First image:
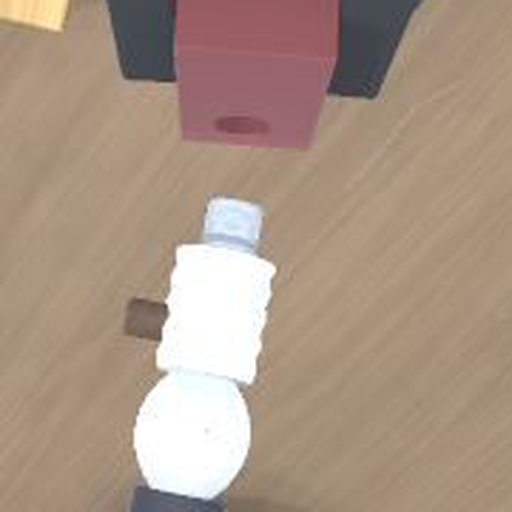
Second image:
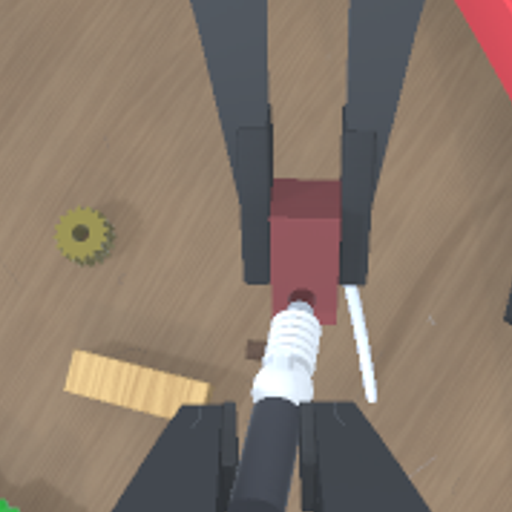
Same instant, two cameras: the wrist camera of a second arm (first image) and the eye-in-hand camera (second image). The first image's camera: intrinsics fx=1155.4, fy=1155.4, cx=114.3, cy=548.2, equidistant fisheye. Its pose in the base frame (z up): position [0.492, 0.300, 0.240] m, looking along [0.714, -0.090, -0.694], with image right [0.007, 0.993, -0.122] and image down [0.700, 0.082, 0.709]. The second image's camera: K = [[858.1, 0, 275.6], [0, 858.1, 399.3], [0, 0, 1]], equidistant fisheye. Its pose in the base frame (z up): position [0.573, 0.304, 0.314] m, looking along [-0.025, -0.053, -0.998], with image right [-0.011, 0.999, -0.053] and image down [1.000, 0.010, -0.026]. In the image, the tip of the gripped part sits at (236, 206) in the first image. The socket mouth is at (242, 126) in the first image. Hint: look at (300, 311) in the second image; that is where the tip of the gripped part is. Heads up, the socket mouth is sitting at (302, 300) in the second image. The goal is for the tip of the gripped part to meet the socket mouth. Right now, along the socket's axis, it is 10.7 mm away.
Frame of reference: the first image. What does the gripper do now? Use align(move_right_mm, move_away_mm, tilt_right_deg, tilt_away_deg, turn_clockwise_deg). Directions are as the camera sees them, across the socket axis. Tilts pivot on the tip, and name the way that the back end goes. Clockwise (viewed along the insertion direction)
align(0.1, 5.9, 6, 0, 0)
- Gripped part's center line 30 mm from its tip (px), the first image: (181, 491)
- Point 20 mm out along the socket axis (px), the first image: (230, 302)
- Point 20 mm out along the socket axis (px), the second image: (299, 361)
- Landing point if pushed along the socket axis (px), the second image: (301, 279)
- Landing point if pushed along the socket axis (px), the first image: (242, 109)
